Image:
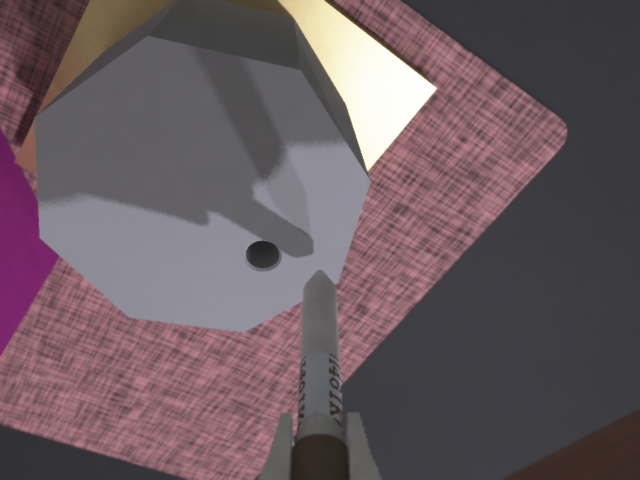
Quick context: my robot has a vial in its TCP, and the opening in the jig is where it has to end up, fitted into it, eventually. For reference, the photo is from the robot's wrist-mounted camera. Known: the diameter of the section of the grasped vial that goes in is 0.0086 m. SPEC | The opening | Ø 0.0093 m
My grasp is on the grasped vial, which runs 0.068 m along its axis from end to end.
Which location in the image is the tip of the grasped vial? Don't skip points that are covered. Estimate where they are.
(319, 272)
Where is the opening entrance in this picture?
(262, 256)
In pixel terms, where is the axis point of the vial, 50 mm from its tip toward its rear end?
(319, 432)
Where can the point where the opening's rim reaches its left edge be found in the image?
(245, 256)
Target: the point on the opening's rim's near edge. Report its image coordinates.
(261, 242)
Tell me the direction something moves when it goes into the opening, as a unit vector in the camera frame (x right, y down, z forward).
[-0.07, -0.55, 0.83]
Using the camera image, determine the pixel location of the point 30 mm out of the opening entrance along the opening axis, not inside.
(259, 331)
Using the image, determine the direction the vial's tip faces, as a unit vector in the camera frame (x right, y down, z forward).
[0.00, -0.55, 0.83]
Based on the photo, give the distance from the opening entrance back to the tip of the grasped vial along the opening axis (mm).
6.8 mm
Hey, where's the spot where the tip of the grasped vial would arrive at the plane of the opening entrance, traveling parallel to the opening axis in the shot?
(318, 258)
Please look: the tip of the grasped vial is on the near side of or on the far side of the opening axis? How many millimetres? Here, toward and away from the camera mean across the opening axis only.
far side, 1.4 mm
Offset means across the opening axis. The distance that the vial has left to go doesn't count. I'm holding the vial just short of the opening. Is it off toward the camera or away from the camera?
It's off away from the camera.
